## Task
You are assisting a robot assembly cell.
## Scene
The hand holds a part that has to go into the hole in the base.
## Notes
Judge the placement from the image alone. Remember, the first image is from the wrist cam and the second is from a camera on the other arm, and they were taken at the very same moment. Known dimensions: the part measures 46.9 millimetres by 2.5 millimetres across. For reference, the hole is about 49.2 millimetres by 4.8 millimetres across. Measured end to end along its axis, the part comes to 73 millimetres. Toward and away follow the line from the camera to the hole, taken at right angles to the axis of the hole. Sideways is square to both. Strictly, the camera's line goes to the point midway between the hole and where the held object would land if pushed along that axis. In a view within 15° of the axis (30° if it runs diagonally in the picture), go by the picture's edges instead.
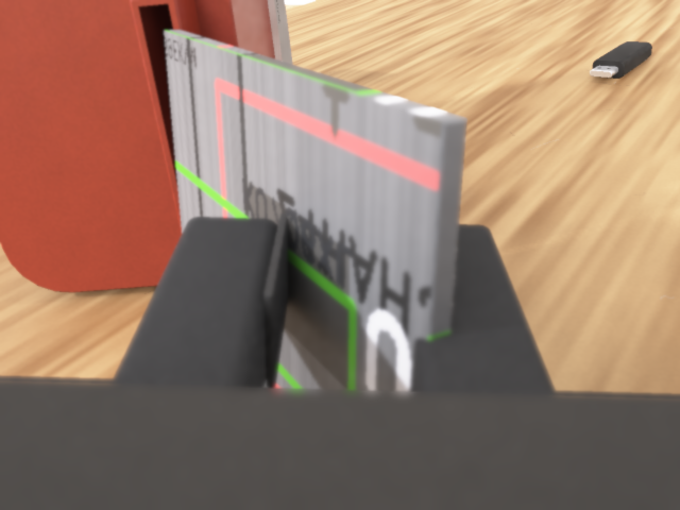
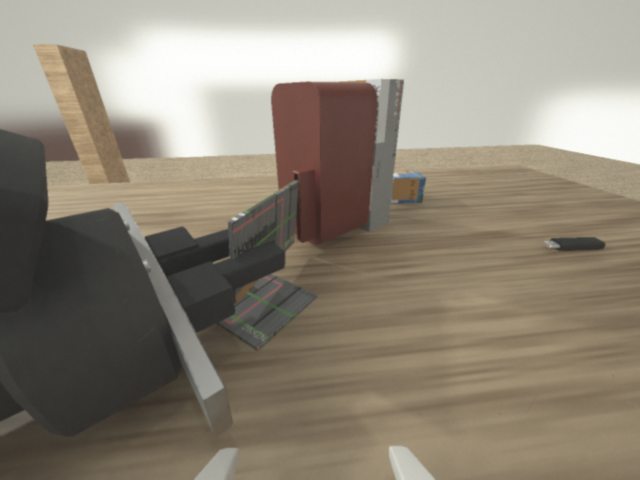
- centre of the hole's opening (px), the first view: [184, 153]
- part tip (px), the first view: [183, 172]
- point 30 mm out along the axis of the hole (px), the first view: [138, 228]
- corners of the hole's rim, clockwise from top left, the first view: [138, 6], [168, 3], [222, 275], [197, 277]
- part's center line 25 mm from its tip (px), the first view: [238, 216]
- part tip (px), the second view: [294, 213]
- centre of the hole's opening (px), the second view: [297, 209]
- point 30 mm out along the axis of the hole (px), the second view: [259, 220]
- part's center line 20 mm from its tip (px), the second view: [282, 224]
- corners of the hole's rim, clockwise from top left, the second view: [293, 173], [298, 174], [301, 241], [297, 239]
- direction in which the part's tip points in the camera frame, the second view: [0.33, -0.43, 0.84]
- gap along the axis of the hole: 2 mm
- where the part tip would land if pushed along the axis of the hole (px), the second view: [297, 212]
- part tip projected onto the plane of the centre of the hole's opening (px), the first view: [186, 166]
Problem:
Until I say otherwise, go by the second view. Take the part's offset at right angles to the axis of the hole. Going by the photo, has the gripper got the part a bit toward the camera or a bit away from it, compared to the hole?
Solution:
A bit away from the camera, 1 mm.
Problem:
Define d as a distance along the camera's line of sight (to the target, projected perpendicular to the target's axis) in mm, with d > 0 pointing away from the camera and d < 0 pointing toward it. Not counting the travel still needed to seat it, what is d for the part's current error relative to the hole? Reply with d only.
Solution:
1
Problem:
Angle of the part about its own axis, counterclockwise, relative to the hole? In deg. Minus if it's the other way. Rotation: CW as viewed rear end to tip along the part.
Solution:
-7.0
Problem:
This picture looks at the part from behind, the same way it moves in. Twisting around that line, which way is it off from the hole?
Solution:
Clockwise.
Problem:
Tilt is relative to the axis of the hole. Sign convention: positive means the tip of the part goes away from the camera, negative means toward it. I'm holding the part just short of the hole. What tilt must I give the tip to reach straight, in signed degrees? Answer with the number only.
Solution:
-28.2
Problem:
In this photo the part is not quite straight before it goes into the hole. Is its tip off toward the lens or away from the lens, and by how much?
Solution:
Away from the lens, 28.2°
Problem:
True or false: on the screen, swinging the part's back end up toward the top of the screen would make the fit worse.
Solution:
False
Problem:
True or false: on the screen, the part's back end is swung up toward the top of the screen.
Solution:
False
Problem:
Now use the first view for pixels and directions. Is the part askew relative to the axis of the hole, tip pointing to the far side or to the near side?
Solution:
far side
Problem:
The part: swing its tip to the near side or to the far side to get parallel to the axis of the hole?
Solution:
near side
